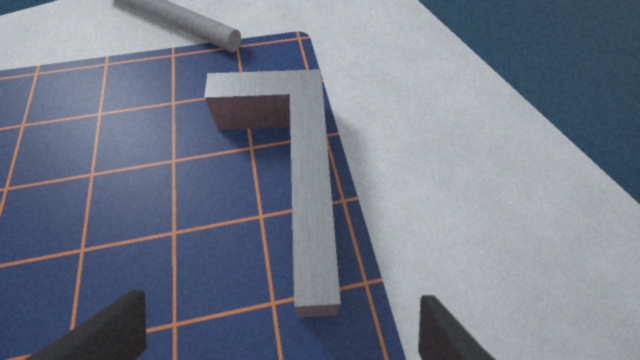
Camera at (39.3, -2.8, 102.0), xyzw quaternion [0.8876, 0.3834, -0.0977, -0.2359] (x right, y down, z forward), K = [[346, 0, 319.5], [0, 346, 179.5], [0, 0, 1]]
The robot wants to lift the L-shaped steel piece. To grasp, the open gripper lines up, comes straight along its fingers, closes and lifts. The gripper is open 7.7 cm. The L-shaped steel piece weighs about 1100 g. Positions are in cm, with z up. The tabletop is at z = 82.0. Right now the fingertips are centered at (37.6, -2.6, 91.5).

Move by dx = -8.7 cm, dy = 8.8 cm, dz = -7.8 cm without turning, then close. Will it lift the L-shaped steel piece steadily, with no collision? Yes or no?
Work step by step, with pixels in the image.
Open fingertips: (251, 135) and (368, 137)
Their height above the table: 1.7 cm
Way in: clear.
The fingers overlap it by 2.7 cm from their tips.
Width at the pads: 2.2 cm
Once gripped, the pads press on it head-on.
Weight: about 1100 g
Center of mass: (293, 156)
The pads can hold that.
Answer: Yes

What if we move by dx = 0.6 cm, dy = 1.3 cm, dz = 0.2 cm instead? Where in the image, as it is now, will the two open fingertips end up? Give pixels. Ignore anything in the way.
(196, 301) and (468, 306)

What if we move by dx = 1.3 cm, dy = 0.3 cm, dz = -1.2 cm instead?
(193, 351) and (449, 355)
